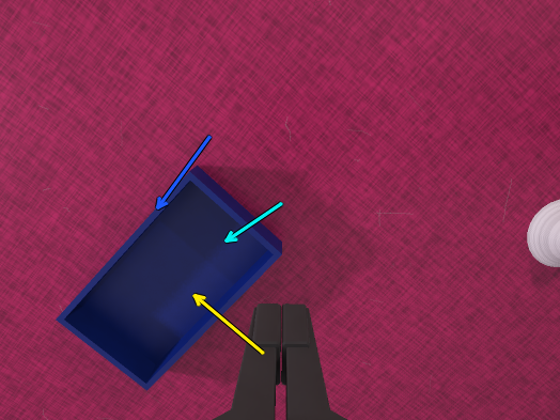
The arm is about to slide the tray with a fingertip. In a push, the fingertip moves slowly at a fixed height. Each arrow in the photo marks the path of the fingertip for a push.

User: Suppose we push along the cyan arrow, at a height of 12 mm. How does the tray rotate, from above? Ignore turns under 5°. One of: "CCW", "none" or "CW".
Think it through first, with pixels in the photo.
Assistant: The push goes from [281, 203] to [226, 240].
In the photo, it goes mostly left.
The center of mass is at [173, 277].
The push's line passes through the center of mass.
Pushing left, through the center of mass, slides it with almost no turn.
Answer: none
